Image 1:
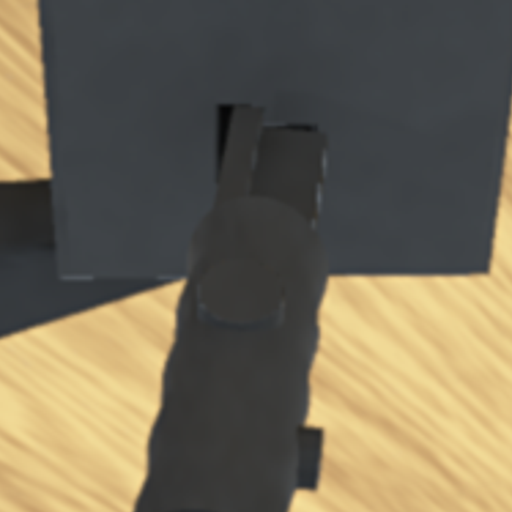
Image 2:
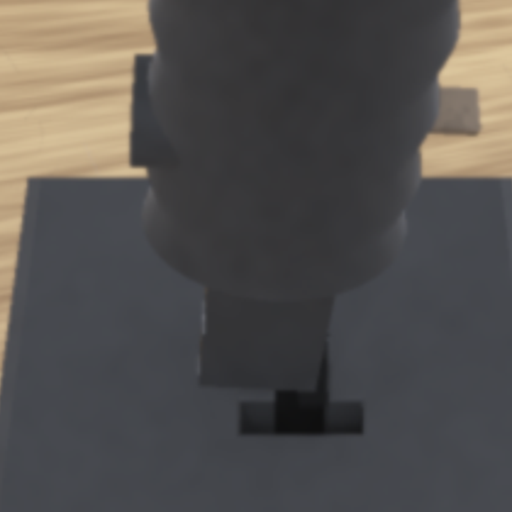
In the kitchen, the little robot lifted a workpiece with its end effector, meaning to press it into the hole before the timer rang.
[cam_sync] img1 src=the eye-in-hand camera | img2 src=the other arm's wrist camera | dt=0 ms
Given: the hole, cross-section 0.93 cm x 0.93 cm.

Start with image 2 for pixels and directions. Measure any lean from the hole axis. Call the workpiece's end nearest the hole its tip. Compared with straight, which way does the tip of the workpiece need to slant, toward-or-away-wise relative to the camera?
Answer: Toward the camera
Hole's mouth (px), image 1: [266, 144]
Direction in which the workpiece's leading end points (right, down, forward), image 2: [-0.08, 0.54, 0.84]
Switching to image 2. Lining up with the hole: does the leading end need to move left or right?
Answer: Right
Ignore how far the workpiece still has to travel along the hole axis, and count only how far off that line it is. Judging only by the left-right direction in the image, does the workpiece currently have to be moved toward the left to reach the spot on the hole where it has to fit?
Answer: No
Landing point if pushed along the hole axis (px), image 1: [279, 116]
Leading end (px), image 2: [257, 340]
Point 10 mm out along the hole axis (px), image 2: [302, 300]
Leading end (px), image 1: [280, 141]
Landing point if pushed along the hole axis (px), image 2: [257, 371]
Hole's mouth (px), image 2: [301, 383]
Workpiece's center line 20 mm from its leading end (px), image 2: [279, 190]
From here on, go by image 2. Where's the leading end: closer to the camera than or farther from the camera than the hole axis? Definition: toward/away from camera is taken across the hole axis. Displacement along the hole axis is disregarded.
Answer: Farther
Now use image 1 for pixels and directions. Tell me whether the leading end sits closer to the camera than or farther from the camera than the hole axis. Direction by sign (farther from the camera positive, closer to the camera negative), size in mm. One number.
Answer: -3.3
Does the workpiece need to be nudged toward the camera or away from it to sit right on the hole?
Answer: Away from it
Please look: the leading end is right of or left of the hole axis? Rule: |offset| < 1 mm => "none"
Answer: Right
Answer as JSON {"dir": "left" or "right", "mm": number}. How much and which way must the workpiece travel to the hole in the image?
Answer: {"dir": "left", "mm": 1.4}
